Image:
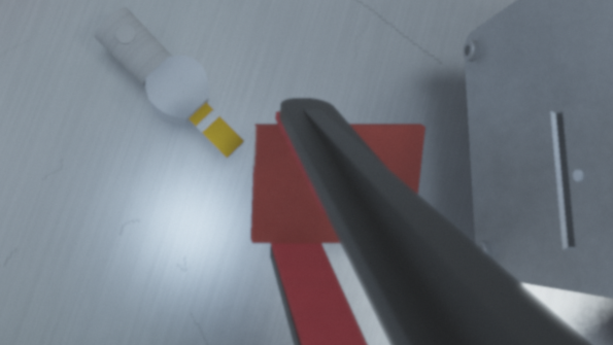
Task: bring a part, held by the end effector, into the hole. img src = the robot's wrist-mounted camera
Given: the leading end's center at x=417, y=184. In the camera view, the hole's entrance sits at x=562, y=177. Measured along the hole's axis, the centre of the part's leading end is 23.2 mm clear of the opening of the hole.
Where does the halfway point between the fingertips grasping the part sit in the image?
x=295, y=174
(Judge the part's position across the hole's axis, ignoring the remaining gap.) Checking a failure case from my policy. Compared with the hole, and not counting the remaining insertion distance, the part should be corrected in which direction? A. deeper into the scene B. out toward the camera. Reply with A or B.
B
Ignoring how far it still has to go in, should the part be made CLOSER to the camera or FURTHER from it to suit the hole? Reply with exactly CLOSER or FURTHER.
CLOSER
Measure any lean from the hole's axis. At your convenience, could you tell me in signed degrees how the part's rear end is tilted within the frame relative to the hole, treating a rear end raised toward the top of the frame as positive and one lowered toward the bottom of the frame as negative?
-3°
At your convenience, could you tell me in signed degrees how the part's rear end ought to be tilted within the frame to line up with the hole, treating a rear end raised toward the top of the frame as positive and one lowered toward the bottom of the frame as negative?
+3°
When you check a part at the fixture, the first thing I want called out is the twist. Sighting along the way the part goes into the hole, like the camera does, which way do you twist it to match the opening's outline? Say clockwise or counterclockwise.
counterclockwise
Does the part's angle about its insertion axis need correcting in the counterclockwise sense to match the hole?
Yes.
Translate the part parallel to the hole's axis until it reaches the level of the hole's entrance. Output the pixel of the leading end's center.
x=540, y=190
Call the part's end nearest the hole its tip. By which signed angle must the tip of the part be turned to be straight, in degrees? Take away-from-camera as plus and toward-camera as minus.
-3°
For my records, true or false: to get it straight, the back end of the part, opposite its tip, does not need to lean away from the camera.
False
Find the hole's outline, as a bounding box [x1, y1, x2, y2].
[552, 110, 573, 247]
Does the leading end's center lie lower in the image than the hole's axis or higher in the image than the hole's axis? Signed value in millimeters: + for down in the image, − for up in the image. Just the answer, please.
2.5
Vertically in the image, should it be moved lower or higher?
Higher
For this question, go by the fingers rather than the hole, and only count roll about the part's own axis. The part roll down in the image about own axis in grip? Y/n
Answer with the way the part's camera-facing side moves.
No
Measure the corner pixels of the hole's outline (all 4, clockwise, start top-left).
x=552, y=113, x=560, y=110, x=573, y=247, x=564, y=246
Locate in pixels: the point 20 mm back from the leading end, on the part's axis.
x=314, y=184
